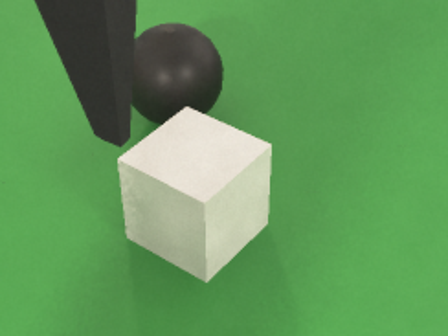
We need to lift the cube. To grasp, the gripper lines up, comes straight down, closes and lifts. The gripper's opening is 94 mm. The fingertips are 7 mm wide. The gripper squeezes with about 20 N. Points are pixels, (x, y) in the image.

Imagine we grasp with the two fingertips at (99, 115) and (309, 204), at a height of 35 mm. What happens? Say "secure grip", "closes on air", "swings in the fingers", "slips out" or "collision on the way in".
secure grip
